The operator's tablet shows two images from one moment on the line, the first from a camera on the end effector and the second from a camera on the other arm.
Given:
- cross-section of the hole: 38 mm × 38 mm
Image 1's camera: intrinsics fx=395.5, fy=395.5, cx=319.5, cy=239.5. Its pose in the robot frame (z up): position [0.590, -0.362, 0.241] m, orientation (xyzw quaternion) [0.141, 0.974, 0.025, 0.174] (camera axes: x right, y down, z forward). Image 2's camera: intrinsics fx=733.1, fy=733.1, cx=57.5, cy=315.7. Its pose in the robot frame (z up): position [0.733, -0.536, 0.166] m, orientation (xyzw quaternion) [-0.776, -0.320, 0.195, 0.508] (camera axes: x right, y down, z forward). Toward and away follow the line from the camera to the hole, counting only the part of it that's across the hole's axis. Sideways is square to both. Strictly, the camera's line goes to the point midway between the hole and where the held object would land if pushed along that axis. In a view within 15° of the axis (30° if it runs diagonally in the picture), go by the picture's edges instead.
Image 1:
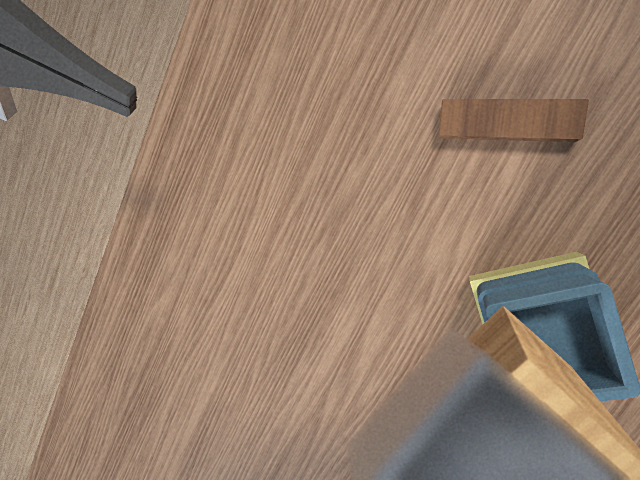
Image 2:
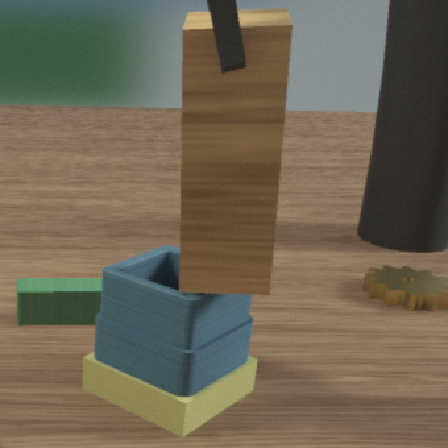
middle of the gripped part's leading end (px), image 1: [505, 362]
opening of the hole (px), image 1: [559, 349]
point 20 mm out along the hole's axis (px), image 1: [572, 369]
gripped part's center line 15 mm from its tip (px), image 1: [508, 371]
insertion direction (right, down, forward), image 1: [0.33, -0.10, 0.94]
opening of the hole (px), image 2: [179, 269]
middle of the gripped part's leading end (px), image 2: [224, 273]
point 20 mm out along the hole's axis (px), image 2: [183, 224]
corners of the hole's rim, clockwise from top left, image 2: [116, 268], [169, 249], [242, 270], [191, 293]
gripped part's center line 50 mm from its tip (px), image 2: [230, 152]
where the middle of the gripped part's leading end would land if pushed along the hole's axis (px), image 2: [223, 283]
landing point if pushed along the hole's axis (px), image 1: [504, 358]
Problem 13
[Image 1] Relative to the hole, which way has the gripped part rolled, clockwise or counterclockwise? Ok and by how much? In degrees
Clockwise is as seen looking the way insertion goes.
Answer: counterclockwise, 32°
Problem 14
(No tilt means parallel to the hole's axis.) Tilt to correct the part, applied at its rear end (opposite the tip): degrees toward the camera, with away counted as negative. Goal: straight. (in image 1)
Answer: -8°
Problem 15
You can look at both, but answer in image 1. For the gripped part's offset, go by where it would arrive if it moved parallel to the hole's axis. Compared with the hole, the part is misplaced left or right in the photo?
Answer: Left
